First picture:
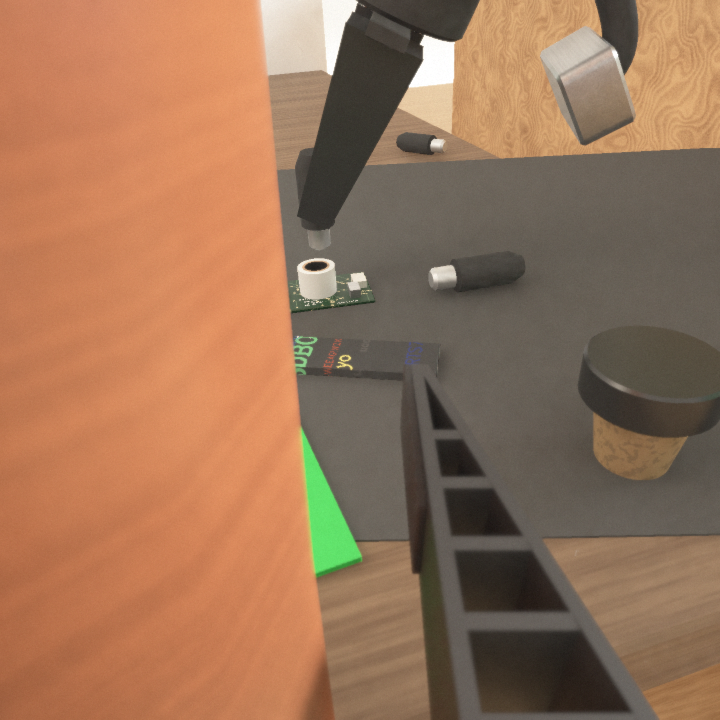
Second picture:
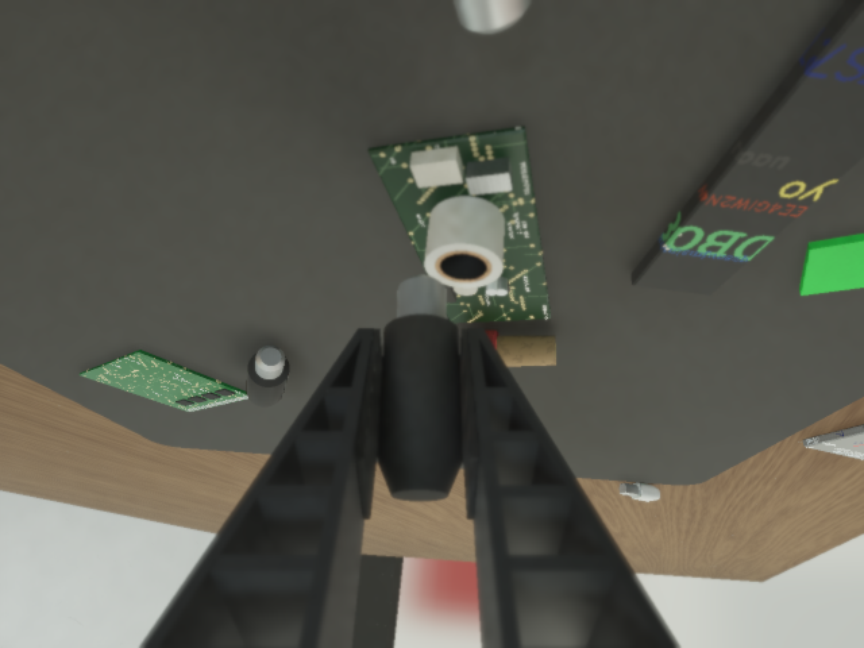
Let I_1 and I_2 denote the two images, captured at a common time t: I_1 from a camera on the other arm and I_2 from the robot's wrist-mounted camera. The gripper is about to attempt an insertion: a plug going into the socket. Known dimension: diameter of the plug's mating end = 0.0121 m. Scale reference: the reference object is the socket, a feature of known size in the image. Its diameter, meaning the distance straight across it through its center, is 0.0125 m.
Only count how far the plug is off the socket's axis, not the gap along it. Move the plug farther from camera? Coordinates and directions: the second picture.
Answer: Yes
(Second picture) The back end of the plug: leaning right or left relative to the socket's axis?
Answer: right
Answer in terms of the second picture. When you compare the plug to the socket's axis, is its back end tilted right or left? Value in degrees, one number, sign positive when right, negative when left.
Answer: 5
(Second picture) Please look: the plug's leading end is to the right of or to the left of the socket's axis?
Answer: left
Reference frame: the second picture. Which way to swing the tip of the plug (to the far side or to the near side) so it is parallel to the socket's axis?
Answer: near side
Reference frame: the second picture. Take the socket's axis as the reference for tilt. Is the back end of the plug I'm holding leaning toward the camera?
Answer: Yes.
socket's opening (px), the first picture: (316, 266)
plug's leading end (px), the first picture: (320, 246)
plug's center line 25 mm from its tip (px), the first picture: (316, 203)
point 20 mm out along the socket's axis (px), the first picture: (312, 230)
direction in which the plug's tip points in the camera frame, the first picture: [0.04, 0.78, 0.63]
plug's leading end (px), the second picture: (422, 284)
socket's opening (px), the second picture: (463, 267)
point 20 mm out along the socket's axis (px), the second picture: (458, 335)
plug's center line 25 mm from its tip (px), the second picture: (421, 375)
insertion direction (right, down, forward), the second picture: [0.09, -0.88, 0.46]
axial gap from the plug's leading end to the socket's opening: 7.0 mm
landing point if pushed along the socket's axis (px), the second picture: (424, 261)
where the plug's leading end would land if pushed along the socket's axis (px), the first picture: (321, 258)
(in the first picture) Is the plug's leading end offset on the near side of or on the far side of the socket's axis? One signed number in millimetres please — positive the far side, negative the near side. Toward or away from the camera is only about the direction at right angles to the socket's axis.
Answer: 9.7
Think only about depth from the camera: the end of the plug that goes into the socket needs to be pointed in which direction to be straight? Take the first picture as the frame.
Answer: Toward the camera
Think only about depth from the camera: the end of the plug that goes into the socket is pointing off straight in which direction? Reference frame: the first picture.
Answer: Away from the camera
